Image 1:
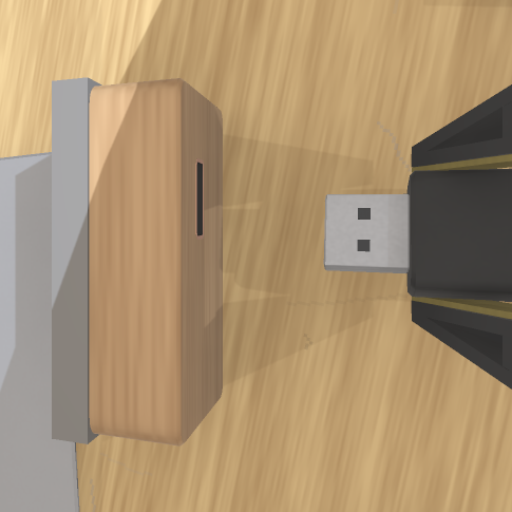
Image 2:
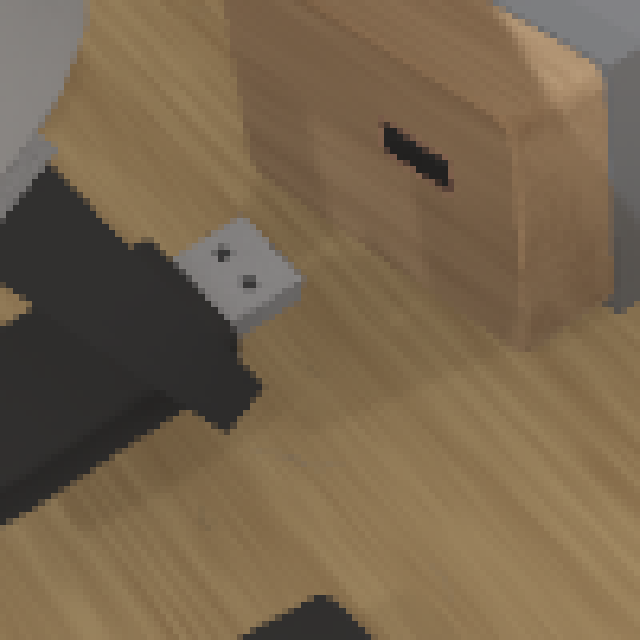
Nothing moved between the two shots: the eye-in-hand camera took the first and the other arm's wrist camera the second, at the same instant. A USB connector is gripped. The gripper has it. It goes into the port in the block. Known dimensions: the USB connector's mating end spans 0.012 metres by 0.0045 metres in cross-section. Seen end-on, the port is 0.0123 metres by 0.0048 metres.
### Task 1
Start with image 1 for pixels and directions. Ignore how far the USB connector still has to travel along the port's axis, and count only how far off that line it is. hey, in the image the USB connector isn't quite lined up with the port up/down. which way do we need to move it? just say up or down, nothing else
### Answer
up
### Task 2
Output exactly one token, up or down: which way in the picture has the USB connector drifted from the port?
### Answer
down
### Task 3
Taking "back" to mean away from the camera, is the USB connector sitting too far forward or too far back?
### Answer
too far back
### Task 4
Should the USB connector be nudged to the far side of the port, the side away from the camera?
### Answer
No
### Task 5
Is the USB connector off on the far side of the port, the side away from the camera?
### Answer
Yes
